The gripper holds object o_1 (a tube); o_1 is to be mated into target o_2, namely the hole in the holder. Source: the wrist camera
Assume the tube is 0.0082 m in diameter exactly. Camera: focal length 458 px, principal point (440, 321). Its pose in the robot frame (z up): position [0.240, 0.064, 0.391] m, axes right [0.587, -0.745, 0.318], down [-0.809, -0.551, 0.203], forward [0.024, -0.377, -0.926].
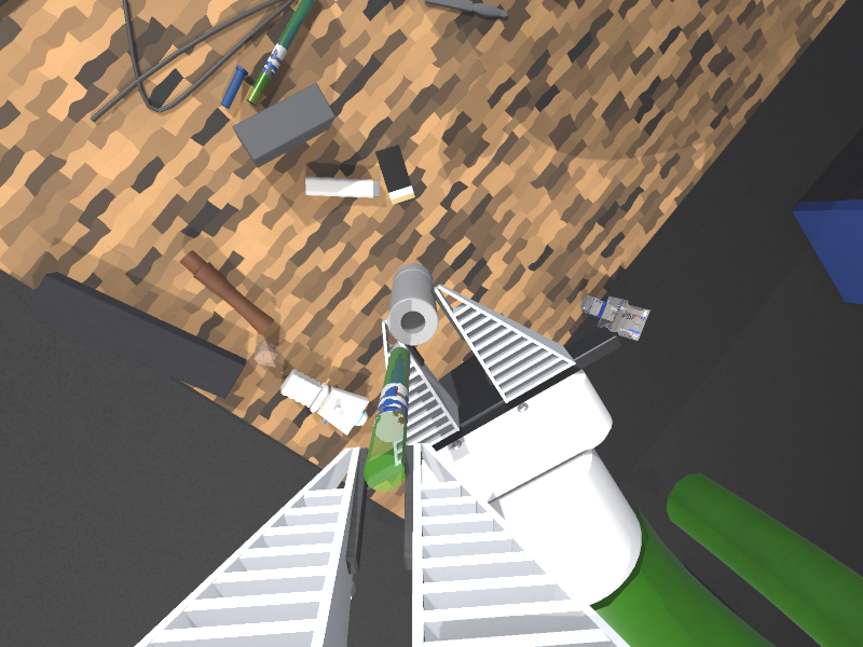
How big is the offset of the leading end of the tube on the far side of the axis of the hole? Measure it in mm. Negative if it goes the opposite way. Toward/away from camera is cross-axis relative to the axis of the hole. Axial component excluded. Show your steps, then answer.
Tip at (400, 356), hole at (413, 322)
Gap along the axis ≈ 3.5 mm
Pushed straight in, it lands at (400, 352)
Its miss has a component of 30.3 px to the far side
Scale that way ≈ 2.3 px/mm
Offset = 30.3 / 2.3 = 13.2 mm
Final answer: +13.2
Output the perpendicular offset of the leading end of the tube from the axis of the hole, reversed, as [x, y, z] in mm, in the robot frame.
[12.8, 4.4, 3.3]
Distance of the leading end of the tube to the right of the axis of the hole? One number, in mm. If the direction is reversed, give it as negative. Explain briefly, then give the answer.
Tip at (400, 356), hole at (413, 322)
Gap along the axis ≈ 3.5 mm
Pushed straight in, it lands at (400, 352)
Its miss has a component of 11.5 px left
Scale that way ≈ 2.51 px/mm
Offset = 11.5 / 2.51 = 4.6 mm
Final answer: -4.6
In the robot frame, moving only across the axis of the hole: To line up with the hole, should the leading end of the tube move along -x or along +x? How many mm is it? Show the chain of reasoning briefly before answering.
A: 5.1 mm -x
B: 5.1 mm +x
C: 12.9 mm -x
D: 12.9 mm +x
Move right ≈ 4.6 mm, along [0.56, -0.79, 0.26]
Move to the far side ≈ -13.2 mm, along [-0.78, -0.60, -0.16]
x: 4.6 × 0.56 + -13.2 × -0.78 = 12.9 mm
Final answer: D
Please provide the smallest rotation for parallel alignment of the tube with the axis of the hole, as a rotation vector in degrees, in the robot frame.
[7, -8, 3]
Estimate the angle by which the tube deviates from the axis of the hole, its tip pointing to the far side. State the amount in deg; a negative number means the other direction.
+11
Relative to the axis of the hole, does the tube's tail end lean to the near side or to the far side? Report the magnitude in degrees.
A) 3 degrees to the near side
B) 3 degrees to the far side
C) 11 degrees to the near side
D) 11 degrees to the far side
C
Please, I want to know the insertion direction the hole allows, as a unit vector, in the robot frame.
[0.29, -0.11, -0.95]
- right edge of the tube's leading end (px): (409, 356)
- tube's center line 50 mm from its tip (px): (394, 400)
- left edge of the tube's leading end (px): (390, 356)
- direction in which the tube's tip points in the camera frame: [-0.05, -0.18, 0.98]
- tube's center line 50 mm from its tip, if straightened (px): (395, 429)
